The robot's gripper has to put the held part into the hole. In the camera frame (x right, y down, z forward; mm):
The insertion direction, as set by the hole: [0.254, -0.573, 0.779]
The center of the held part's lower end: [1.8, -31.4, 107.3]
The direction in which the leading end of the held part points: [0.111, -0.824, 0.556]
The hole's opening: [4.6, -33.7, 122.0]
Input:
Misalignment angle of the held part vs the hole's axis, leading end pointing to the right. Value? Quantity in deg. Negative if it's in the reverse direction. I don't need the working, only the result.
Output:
-7

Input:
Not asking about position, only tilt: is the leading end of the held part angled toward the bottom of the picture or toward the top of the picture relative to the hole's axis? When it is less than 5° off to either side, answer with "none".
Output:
up

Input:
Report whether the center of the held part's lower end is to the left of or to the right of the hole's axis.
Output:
right

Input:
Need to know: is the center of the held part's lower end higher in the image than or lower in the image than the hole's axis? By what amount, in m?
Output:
higher, 0.0069 m
